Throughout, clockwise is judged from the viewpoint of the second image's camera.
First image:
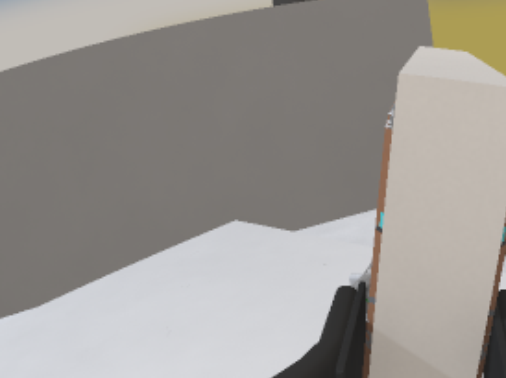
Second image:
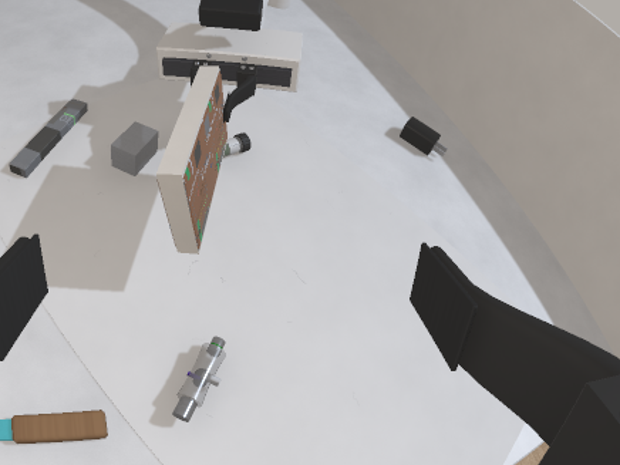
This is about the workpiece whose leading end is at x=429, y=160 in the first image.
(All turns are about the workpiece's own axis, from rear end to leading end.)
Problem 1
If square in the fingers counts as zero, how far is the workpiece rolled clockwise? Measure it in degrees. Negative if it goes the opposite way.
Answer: -6
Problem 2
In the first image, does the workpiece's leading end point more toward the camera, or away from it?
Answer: away
